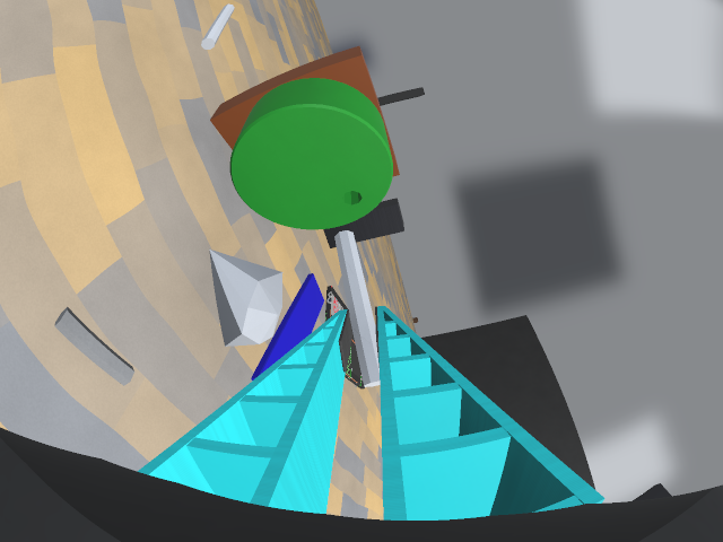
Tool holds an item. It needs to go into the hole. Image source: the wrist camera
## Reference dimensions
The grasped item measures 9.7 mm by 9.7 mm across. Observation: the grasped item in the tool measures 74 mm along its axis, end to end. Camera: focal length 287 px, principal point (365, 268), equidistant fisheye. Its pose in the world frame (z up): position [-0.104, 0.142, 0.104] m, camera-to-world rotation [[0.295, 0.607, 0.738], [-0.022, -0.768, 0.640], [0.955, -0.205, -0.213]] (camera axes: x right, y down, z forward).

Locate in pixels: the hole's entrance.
(352, 198)
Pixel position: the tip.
(344, 237)
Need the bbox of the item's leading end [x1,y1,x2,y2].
[334, 230, 354, 243]
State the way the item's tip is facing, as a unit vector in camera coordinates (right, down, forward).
[-0.20, -0.82, 0.54]
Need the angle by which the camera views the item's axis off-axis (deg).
50°
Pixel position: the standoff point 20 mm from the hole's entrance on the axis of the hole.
(353, 223)
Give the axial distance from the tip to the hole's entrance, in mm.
33 mm
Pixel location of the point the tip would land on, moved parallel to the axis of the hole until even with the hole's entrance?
(343, 191)
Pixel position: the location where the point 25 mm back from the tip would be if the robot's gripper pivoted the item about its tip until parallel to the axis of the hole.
(346, 280)
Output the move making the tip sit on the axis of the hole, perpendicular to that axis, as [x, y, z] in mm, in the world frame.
[6.8, 1.1, 3.2]
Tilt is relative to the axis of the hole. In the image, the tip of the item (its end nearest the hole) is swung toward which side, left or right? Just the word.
left
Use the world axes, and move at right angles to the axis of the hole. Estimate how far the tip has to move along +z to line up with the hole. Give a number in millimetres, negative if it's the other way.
3
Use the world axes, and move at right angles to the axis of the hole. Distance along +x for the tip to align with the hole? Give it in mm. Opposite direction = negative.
7
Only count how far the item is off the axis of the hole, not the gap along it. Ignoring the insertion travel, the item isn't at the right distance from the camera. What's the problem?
It's too close to the camera.
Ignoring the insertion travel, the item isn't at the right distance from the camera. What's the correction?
Move it farther from the camera.
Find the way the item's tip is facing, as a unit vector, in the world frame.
[-0.16, 0.98, -0.14]
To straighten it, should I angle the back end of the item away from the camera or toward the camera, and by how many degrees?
Away from the camera, 3 degrees
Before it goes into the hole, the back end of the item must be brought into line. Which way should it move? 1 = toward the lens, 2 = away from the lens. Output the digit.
2
